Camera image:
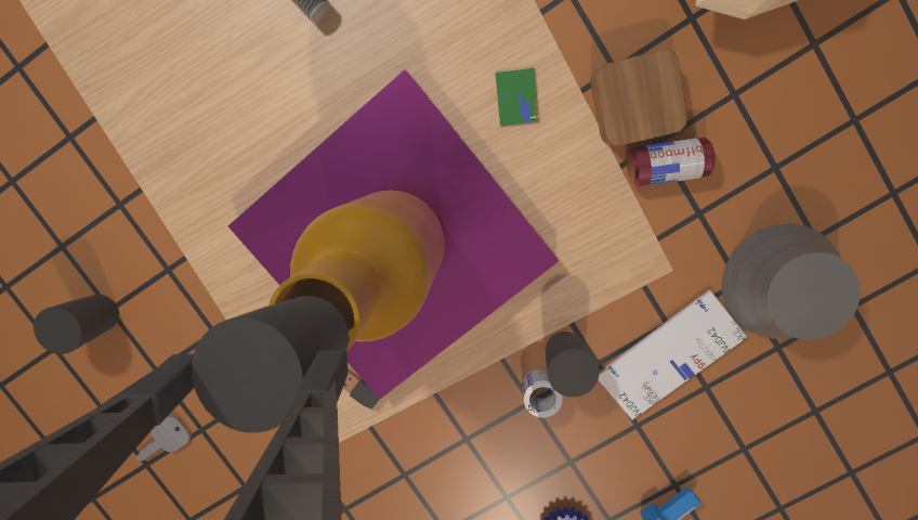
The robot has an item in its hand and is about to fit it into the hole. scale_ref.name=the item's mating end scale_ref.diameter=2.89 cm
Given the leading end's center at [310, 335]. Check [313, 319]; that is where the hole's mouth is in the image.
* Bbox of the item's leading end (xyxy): [273, 296, 348, 373]
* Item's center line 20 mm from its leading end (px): [283, 352]
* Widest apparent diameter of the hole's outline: 84 px
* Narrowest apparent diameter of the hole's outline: 78 px
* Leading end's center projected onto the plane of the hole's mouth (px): [322, 323]
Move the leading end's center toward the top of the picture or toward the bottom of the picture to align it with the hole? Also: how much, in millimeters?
1.4 mm up
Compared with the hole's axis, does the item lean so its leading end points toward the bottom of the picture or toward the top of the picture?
Down
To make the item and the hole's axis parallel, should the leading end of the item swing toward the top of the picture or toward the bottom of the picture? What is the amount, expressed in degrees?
3 degrees up
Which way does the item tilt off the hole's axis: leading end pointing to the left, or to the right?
Right
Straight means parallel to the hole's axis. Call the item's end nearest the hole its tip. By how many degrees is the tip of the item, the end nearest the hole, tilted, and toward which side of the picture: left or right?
6° to the right
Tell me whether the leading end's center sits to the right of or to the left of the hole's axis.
Right
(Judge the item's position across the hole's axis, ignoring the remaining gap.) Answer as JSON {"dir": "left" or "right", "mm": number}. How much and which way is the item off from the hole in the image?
{"dir": "right", "mm": 3.2}
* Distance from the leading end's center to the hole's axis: 3.5 mm
